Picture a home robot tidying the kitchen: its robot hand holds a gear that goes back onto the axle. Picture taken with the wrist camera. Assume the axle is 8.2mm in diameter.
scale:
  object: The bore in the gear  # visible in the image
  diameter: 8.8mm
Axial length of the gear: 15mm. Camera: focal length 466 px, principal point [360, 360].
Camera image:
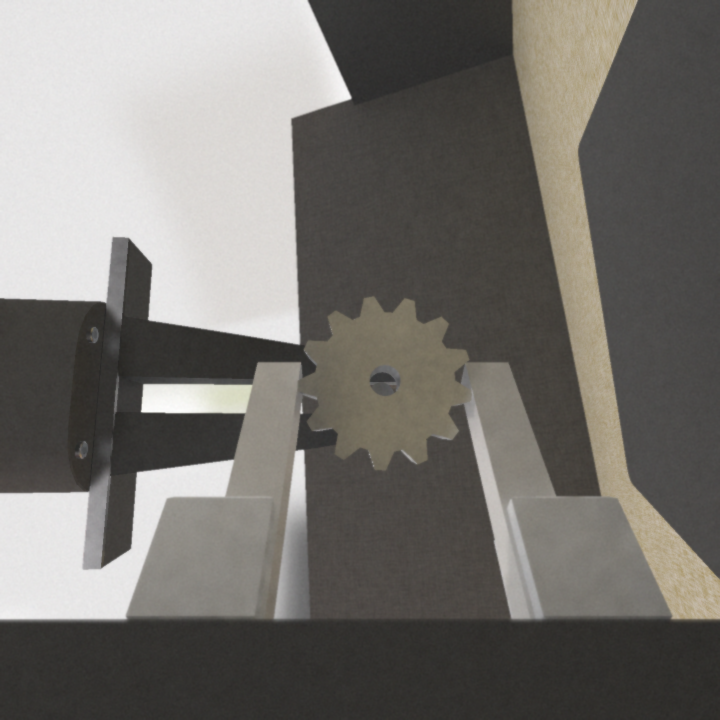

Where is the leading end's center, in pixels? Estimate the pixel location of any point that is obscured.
[382, 386]

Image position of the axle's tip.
[381, 395]

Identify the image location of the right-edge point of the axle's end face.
[393, 395]

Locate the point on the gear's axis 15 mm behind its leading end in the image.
[384, 380]

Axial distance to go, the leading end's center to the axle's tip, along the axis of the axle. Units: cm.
Unclear when looking along the axis: about 0.00 to 1.00 cm. A look from the side would help.

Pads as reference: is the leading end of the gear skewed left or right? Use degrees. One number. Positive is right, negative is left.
0

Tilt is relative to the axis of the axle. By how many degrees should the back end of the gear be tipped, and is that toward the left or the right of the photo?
3°, toward the right.

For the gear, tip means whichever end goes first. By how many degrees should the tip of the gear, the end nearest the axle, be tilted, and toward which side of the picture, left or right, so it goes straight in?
3° to the left

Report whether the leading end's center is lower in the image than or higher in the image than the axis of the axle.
Higher

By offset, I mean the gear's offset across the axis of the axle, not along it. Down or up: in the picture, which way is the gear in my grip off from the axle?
up

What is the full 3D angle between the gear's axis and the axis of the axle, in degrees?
3°
